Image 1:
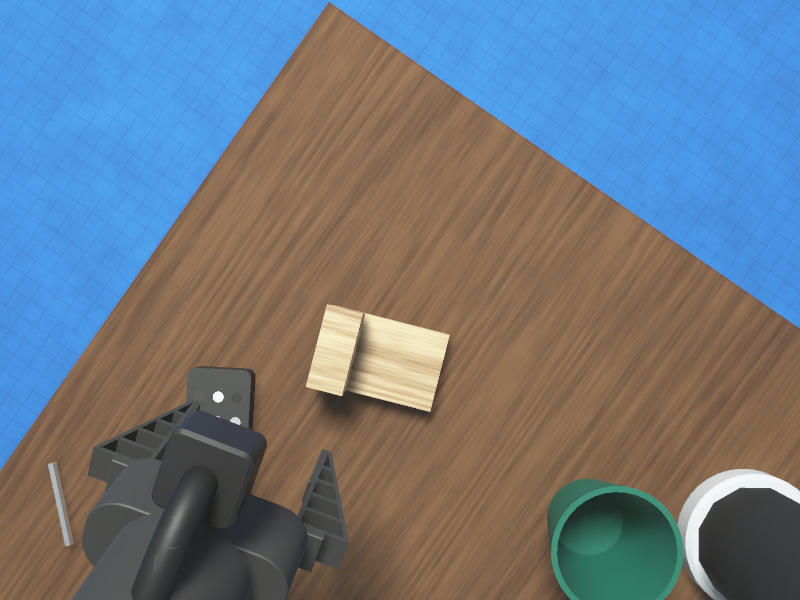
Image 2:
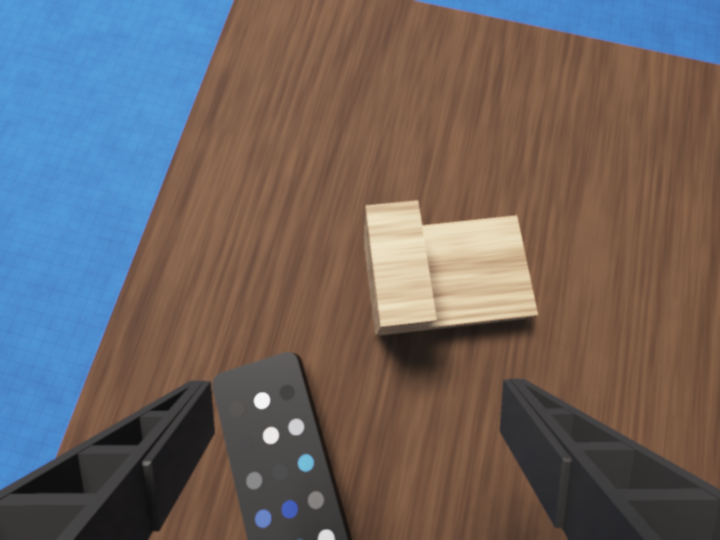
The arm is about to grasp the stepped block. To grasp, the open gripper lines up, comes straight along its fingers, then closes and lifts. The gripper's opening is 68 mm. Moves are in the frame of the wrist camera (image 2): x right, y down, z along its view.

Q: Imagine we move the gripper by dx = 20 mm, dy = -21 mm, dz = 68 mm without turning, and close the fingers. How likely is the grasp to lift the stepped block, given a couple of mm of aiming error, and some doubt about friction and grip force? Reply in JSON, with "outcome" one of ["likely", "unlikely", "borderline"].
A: {"outcome": "borderline"}
